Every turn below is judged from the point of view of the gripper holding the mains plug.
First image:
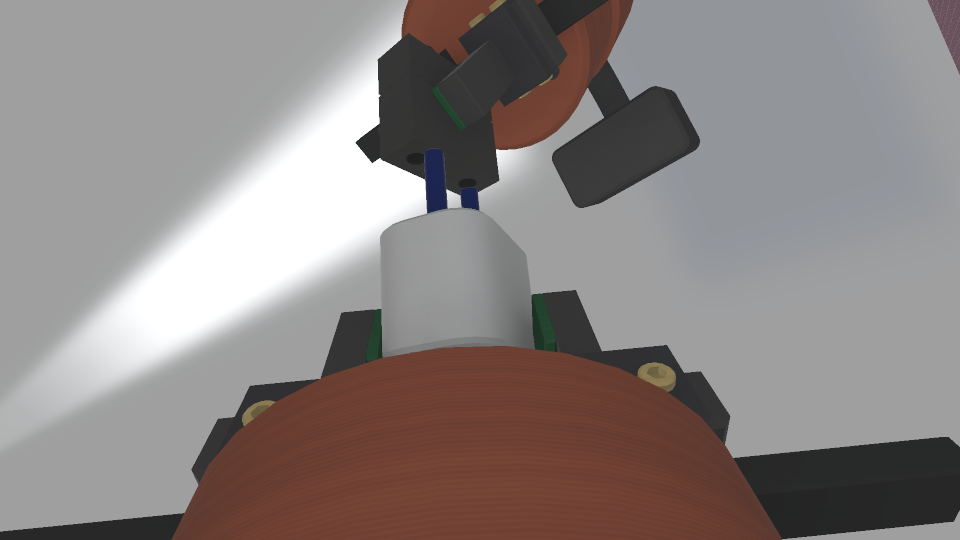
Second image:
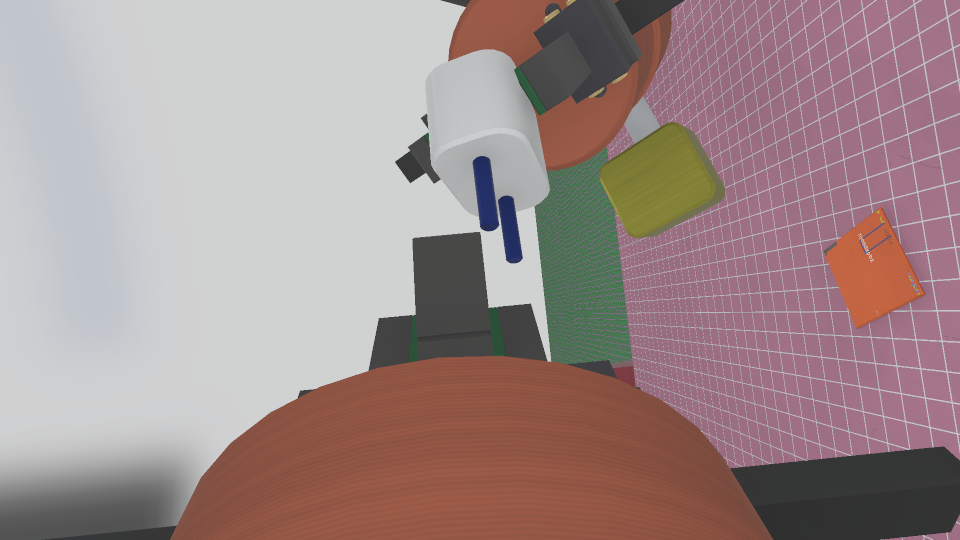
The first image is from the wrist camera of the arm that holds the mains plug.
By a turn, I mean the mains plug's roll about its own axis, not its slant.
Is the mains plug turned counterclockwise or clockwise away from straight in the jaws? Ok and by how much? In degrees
21 degrees counterclockwise

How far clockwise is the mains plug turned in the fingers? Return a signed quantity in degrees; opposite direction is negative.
-21
